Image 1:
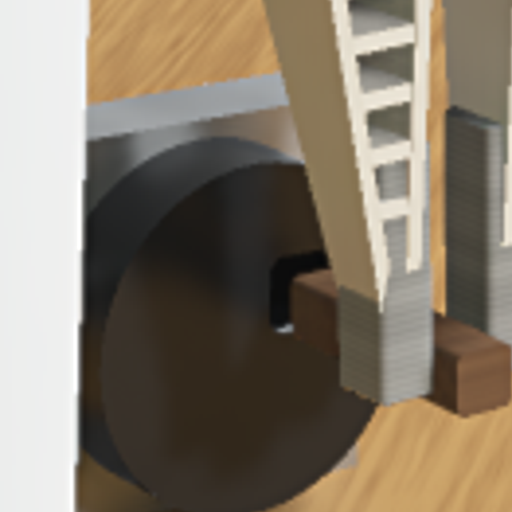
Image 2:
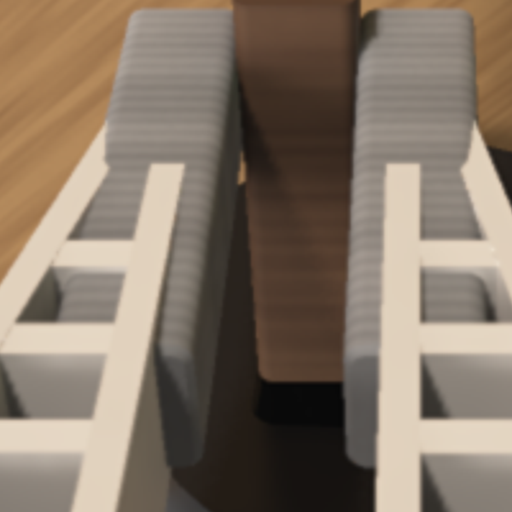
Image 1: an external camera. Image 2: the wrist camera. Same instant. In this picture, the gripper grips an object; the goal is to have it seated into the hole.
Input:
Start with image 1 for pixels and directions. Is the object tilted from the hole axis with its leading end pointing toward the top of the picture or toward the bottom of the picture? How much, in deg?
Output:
0°

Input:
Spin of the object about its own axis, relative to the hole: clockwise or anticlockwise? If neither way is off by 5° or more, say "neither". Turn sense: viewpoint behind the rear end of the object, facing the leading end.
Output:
neither

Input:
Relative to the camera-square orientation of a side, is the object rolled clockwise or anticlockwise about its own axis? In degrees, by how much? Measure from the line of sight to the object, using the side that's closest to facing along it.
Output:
Anticlockwise, 32°

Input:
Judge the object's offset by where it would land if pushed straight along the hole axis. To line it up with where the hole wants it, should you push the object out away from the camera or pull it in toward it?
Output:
Pull in

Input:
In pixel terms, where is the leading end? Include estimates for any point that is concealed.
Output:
(318, 302)

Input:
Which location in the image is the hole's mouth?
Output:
(301, 290)

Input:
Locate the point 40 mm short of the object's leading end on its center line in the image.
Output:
(480, 378)

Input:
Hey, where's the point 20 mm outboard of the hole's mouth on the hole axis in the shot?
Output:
(380, 327)

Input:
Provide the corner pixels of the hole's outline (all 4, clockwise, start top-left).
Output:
(272, 261), (331, 250), (330, 318), (272, 331)

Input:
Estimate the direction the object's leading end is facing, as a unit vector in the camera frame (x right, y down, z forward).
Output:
[-0.58, -0.38, 0.71]

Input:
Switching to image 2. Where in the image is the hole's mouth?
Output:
(319, 376)

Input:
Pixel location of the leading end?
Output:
(314, 340)

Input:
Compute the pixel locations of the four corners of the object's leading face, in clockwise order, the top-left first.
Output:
(265, 302), (368, 302), (365, 381), (257, 381)

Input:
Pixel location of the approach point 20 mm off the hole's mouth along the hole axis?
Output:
(312, 212)

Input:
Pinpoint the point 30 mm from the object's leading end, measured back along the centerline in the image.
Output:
(302, 80)

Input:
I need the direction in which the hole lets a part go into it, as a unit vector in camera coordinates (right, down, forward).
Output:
[0.00, 0.84, 0.54]

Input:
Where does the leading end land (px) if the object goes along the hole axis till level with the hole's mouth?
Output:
(315, 368)

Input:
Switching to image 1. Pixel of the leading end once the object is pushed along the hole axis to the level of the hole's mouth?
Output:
(304, 296)

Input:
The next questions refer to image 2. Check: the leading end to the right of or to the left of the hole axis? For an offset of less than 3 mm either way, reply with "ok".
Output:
ok

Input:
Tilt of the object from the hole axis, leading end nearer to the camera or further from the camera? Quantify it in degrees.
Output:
0°
